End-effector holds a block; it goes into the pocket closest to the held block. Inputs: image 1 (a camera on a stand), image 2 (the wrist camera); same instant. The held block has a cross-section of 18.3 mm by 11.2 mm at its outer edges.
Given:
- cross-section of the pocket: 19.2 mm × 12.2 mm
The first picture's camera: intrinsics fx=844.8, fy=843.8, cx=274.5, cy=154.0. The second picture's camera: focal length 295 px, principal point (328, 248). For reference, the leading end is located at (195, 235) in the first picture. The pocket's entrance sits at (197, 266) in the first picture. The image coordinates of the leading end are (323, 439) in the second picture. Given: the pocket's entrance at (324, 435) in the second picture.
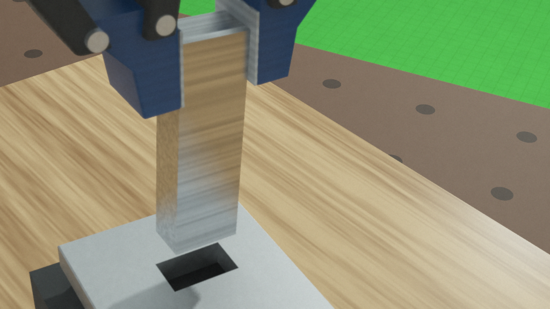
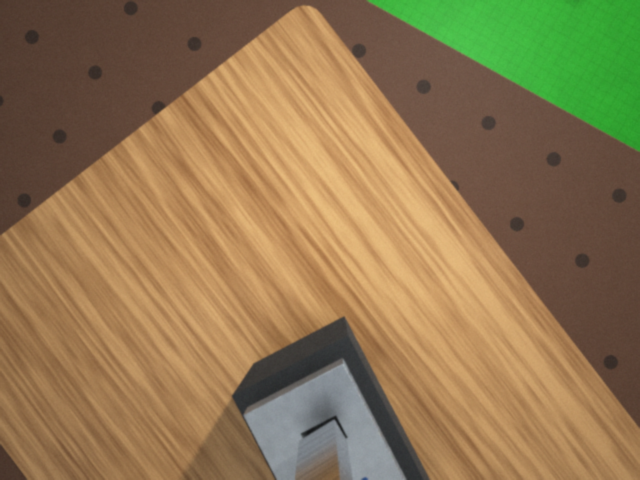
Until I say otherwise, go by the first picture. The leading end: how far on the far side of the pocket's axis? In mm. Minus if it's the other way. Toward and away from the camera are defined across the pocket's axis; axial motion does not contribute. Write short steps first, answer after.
The first picture: leading end at (195, 235), pocket at (197, 266)
The second picture: leading end at (323, 439), pocket at (324, 435)
Let g be the gap along the axis, d the offset away from the first picture's camera, and s the offset to the right in the first picture
s ≈ -0.2 mm
In the first picture it looks 8.3 mm out along the axis: 0.74 g + 0.68 d = 8.3
In the second picture it looks 1.6 mm out along the axis: 0.54 g - 0.84 d - 0.05 s = 1.6
Solving: g = 8.1 mm, d = 3.3 mm
Final answer: 3.3
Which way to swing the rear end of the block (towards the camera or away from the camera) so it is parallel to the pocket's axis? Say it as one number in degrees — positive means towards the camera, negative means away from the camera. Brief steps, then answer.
Leading end at (195, 235)
50 mm back along its center line: (202, 71)
If it were straight, that would be at (193, 73)
The difference has a component of 2.3 px away from the camera
At about 2.09 px/mm, that's 2.3 / 2.09 = 1.1 mm
Its rear end leans asin(1.1 / 50) = 1° that way, so its leading end points towards the camera
Final answer: 1
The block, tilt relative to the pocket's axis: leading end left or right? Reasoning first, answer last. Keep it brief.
Leading end at (195, 235)
50 mm back along its center line: (202, 71)
If it were straight, that would be at (193, 73)
The difference has a component of 8.9 px right
At about 4.25 px/mm, that's 8.9 / 4.25 = 2.1 mm
Its rear end leans asin(2.1 / 50) = 2° that way, so its leading end points left
Final answer: left
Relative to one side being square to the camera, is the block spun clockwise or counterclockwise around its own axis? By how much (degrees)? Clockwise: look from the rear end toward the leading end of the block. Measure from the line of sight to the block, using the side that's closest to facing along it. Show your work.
Across its leading end, its midline runs from (168, 244) to (222, 226)
Square to the camera, that would run from (165, 234) to (226, 236)
So it's rolled about 31° counterclockwise
Final answer: 31° counterclockwise
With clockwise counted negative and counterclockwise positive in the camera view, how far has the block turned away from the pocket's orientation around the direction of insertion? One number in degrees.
+3°
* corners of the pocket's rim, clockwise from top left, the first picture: (155, 264), (217, 242), (238, 267), (174, 291)
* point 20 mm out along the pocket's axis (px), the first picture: (196, 208)
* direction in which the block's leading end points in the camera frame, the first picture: [-0.08, 0.83, 0.55]
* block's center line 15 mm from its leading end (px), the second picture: (323, 463)
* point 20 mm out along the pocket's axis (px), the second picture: (322, 466)
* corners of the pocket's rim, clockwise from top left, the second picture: (300, 433), (336, 415), (347, 437), (312, 456)
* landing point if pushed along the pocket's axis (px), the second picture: (323, 428)
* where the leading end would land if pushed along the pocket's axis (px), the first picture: (196, 257)
